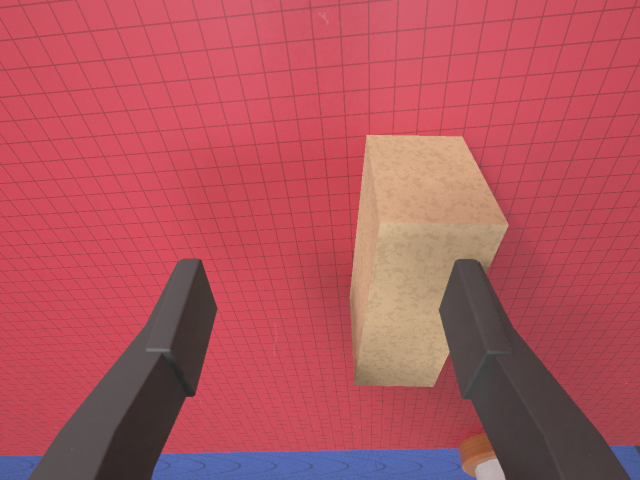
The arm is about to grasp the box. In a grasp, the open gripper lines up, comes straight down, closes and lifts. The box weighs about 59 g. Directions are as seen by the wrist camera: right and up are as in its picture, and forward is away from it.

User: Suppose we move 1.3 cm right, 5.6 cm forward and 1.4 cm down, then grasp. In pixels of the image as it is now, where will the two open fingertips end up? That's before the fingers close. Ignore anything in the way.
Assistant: (269, 300) and (433, 300)

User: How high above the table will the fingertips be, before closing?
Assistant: 3.1 cm

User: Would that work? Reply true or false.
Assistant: false
